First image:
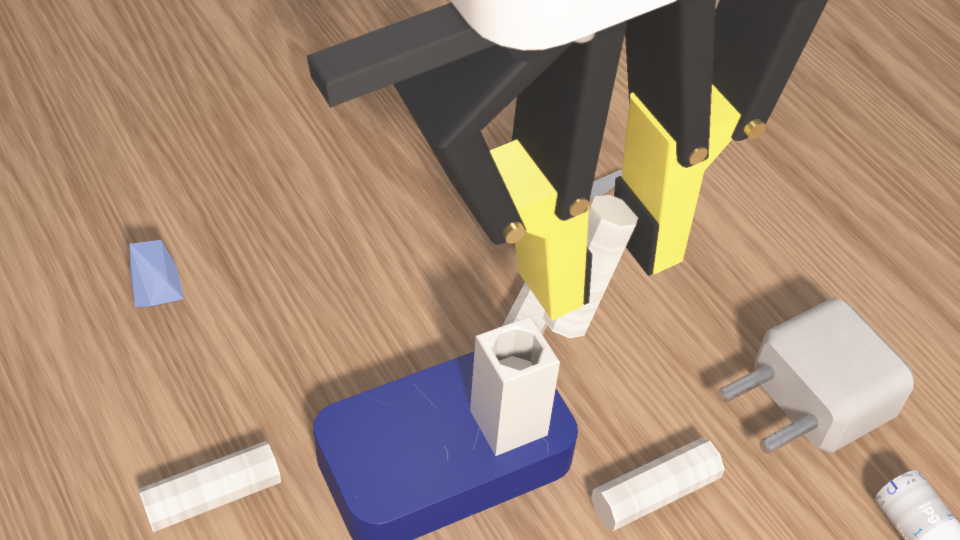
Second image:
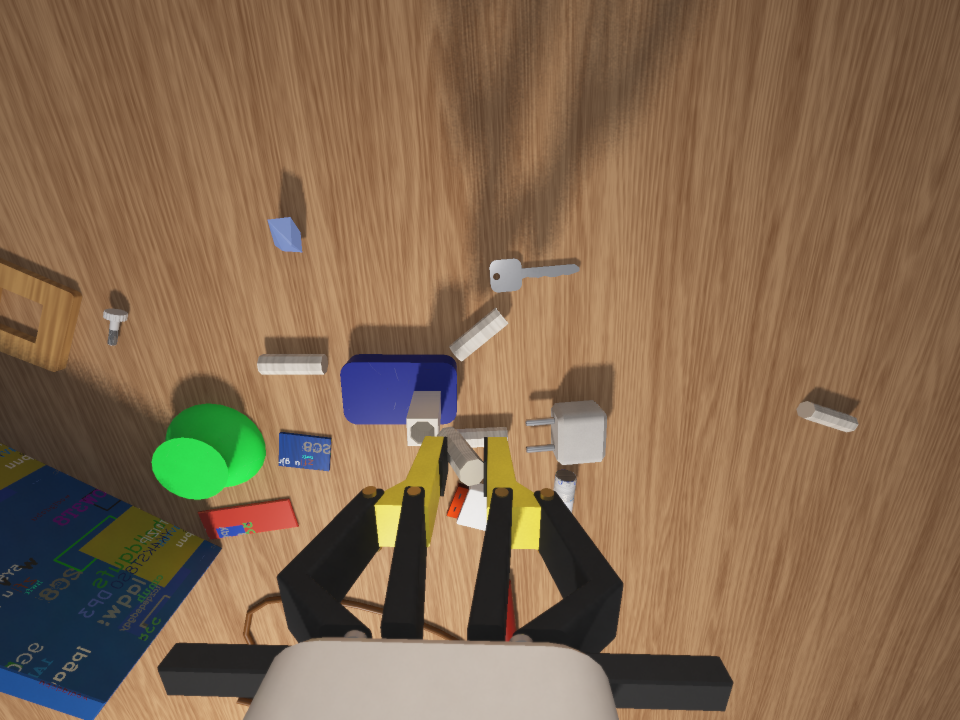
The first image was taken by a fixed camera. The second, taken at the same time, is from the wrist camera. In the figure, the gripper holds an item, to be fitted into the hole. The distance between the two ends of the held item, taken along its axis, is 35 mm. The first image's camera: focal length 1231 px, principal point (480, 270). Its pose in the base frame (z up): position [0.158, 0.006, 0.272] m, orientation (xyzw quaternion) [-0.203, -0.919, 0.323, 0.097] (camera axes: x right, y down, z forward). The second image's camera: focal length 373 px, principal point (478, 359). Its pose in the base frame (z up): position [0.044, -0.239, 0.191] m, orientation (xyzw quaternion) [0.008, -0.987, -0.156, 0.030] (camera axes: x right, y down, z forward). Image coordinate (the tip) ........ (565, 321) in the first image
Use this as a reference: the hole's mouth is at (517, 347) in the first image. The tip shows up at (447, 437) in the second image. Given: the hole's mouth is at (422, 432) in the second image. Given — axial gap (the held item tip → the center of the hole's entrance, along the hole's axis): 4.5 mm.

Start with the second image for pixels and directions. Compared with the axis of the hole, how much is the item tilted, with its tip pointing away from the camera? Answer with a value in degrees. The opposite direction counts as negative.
7
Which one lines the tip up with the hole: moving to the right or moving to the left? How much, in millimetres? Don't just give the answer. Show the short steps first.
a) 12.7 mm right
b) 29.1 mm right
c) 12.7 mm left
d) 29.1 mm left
Tip at (447, 437), hole at (422, 432)
Gap along the axis ≈ 4.5 mm
Pushed straight in, it lands at (448, 433)
Its miss has a component of 25.4 px to the right
Scale that way ≈ 2.0 px/mm
Offset = 25.4 / 2.0 = 12.7 mm
=> c
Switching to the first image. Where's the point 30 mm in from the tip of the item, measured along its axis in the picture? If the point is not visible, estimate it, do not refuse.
(607, 228)
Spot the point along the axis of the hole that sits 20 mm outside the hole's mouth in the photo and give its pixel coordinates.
(523, 298)
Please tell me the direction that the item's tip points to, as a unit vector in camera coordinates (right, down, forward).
[-0.29, 0.76, 0.59]
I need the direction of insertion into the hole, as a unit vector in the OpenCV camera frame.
[-0.05, 0.63, 0.77]
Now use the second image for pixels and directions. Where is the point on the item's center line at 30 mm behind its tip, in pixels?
(468, 466)
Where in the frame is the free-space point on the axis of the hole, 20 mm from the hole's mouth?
(418, 454)
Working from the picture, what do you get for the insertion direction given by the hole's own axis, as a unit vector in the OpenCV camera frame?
[-0.06, -0.31, 0.95]
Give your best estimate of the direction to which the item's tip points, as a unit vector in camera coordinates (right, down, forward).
[-0.37, -0.21, 0.91]
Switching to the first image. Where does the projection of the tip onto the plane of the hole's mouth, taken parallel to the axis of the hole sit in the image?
(563, 332)
